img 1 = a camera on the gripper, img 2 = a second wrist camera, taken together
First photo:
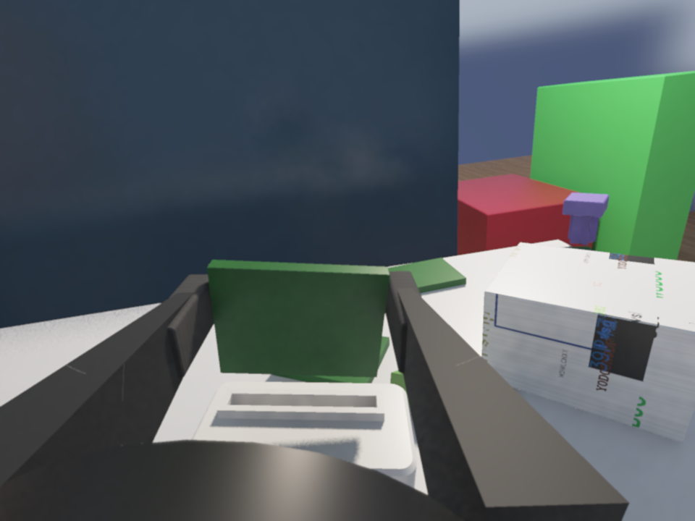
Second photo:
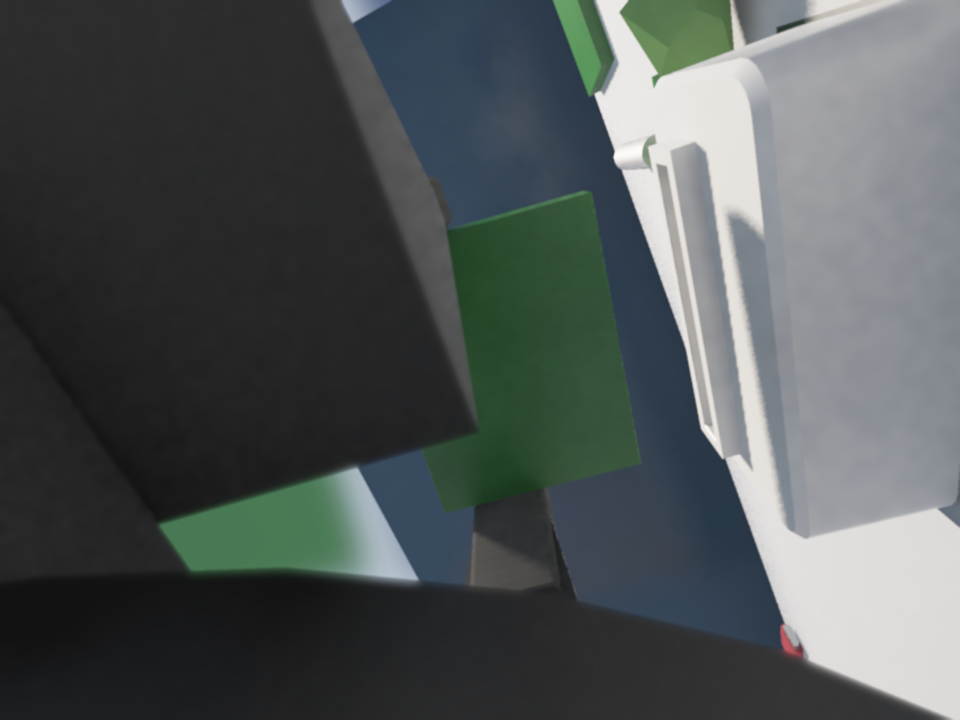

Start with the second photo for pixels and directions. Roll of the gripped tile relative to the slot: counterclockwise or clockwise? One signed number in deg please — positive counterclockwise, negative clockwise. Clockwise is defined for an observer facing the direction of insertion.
3

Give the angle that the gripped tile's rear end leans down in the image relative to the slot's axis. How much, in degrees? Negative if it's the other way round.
-2

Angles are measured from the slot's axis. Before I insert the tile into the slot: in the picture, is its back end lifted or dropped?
Lifted

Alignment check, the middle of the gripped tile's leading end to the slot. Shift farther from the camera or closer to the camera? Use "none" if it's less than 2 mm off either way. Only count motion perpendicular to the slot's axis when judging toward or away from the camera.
none

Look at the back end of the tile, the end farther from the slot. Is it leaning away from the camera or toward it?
Toward it

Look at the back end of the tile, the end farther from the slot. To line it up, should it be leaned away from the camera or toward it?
Away
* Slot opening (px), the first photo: (302, 400)
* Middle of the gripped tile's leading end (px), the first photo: (300, 370)
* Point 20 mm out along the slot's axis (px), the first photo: (299, 365)
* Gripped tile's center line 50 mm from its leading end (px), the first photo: (300, 272)
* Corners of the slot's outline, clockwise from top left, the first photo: (231, 393), (376, 395), (376, 407), (226, 404)
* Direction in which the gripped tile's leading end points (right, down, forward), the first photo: [-0.06, 0.89, 0.45]
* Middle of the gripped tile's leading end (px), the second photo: (614, 337)
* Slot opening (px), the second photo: (688, 314)
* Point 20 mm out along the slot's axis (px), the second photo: (604, 339)
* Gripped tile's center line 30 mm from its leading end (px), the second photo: (493, 369)
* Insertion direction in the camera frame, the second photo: [0.95, -0.29, -0.14]
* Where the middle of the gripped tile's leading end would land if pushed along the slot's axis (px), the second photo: (688, 314)
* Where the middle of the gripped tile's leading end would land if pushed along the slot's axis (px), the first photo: (302, 400)

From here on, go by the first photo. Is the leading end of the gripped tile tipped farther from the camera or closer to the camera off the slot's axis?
Farther
